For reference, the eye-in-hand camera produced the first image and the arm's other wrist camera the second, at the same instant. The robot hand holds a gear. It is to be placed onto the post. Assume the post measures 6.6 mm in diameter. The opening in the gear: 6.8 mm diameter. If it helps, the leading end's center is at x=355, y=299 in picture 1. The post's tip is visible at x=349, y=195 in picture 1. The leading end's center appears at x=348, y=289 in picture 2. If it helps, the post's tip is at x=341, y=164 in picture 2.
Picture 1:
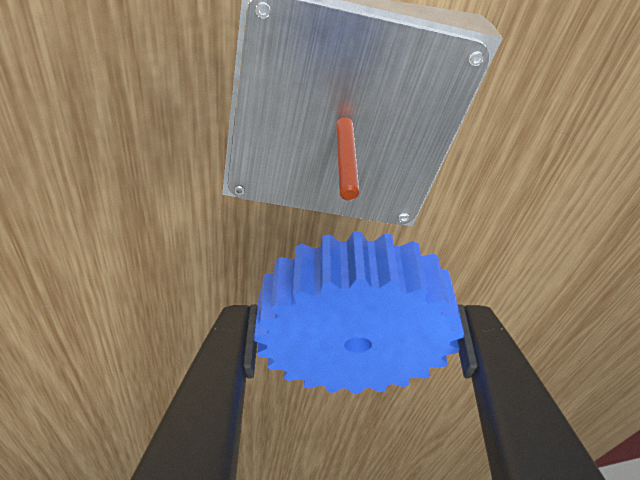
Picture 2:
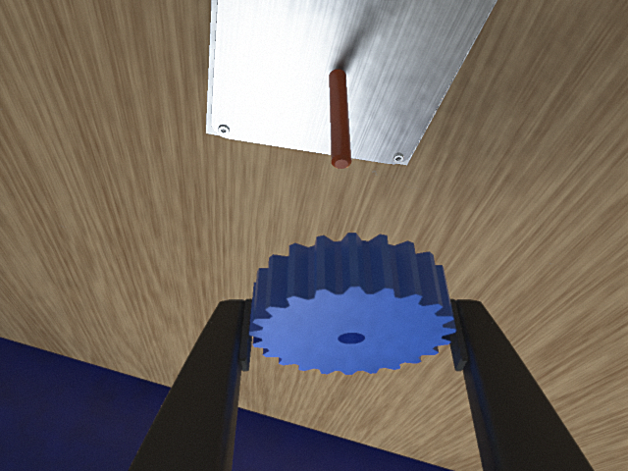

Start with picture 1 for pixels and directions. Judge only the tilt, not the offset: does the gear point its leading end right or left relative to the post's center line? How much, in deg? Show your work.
Leading end at x=355, y=299
10 mm back along its center line: x=357, y=331
If it were straight, that would be at x=357, y=331
The difference has a component of 0.1 px left
At about 4.07 px/mm, that's 0.1 / 4.07 = 0.0 mm
Its rear end leans asin(0.0 / 10) = 0° that way
So: 0 deg
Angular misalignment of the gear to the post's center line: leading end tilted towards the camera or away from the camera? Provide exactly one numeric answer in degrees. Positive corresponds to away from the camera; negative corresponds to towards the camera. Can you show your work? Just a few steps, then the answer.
If it were straight, the gear would be seen about 51° from end-on
It's seen about 53° from end-on
Its rear end leans 53 - 51 = 2° away from the camera, so its leading end points towards the camera
So: -2
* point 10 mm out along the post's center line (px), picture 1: x=350, y=215
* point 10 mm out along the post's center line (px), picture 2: x=342, y=188
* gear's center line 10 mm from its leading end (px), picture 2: x=350, y=324
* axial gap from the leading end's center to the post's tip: 44.1 mm
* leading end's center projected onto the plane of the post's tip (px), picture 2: x=343, y=165
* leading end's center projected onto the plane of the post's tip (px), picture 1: x=348, y=193
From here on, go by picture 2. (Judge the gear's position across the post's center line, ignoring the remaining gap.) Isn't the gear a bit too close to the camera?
No
